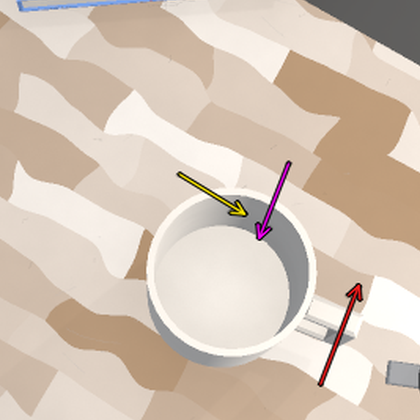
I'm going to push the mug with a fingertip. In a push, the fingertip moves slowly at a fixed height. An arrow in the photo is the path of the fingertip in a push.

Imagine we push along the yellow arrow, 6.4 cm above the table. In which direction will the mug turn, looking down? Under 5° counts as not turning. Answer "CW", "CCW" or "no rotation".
CW

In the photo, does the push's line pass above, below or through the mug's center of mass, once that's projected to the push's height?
Above it

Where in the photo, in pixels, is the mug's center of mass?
(236, 289)
